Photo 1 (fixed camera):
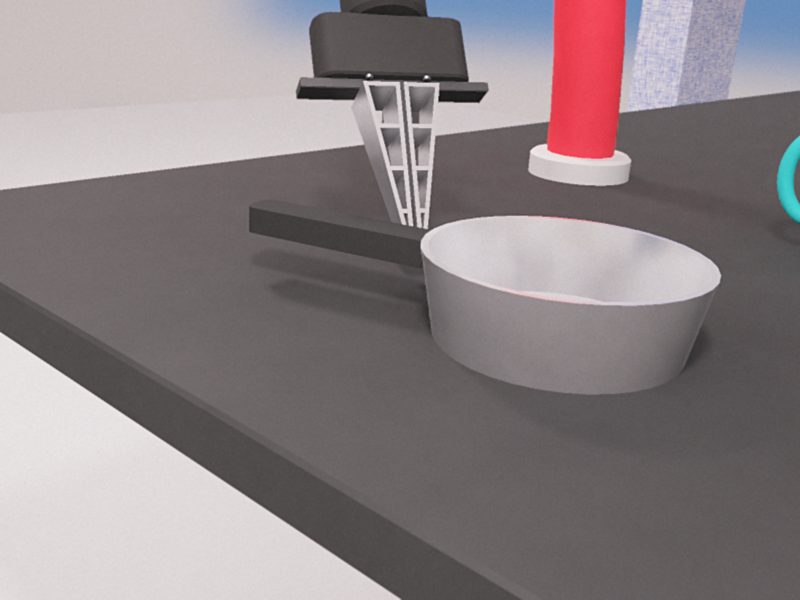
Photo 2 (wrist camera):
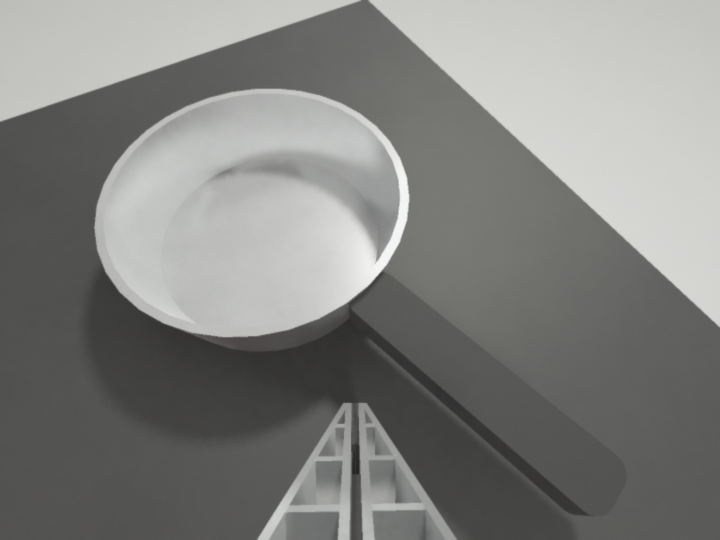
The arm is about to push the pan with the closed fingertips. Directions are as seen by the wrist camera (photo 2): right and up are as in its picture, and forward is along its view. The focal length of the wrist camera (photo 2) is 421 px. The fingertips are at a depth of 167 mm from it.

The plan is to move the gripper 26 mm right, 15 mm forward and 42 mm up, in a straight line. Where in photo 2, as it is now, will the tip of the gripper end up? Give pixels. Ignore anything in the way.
(415, 307)

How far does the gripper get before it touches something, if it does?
About 20 mm

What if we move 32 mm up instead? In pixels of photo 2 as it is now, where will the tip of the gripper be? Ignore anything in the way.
(355, 334)
